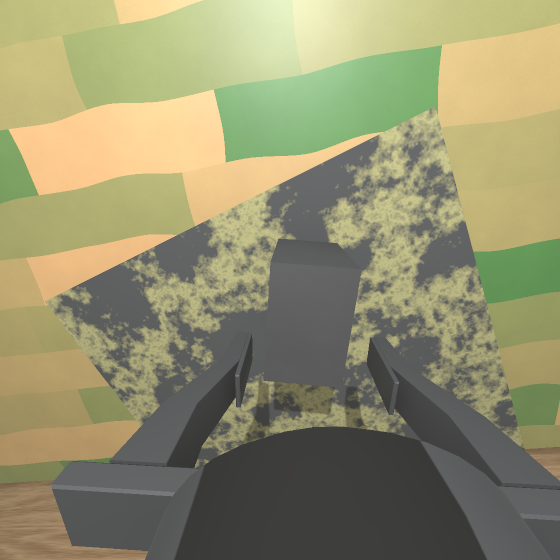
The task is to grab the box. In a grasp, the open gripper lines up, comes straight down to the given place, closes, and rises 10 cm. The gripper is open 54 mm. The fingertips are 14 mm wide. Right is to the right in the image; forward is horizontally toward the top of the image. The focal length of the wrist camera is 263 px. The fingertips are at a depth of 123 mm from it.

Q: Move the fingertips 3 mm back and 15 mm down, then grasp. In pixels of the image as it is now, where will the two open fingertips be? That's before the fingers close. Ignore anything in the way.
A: [257, 335] and [360, 339]

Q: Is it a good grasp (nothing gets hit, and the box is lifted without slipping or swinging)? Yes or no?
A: Yes

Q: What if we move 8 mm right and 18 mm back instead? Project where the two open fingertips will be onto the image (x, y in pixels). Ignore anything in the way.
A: [269, 378] and [380, 383]

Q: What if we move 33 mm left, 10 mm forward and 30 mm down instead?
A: [203, 300] and [297, 303]

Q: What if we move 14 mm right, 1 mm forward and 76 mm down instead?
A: [285, 289] and [359, 291]

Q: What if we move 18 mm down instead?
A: [257, 327] and [358, 331]

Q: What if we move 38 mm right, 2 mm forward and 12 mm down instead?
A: [330, 331] and [439, 335]

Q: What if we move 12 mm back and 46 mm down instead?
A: [263, 324] and [346, 327]

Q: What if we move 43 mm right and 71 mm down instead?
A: [325, 294] and [401, 296]

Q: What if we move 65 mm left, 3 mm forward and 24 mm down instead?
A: [145, 314] and [239, 318]
